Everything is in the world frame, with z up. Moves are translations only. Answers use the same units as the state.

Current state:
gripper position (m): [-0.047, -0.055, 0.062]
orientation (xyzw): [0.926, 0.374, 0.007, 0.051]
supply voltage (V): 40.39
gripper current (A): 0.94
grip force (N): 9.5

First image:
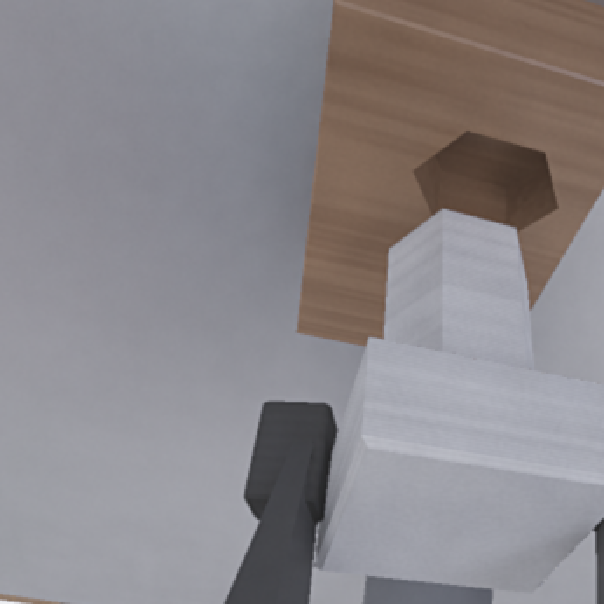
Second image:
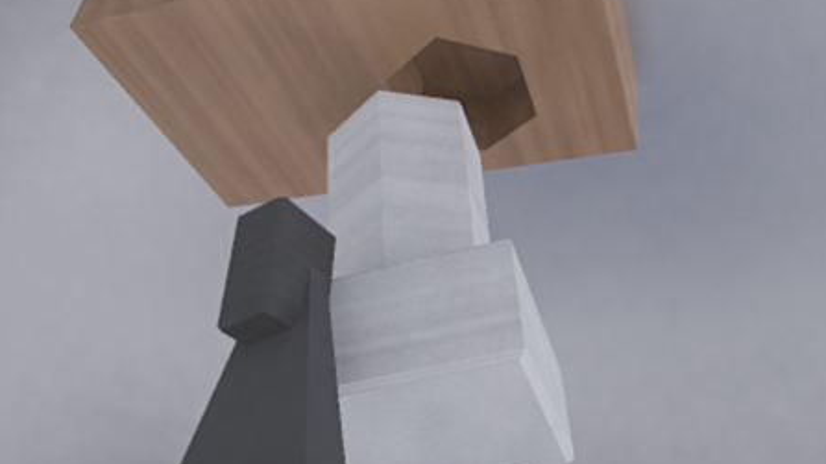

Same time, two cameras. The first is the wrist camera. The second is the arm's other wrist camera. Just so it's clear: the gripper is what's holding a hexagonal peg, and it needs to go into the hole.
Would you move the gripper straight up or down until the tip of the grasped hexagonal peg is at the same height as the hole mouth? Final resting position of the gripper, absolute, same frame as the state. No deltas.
[-0.047, -0.055, 0.052]
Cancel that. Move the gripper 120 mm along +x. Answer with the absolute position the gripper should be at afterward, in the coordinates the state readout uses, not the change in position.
[0.073, -0.055, 0.062]
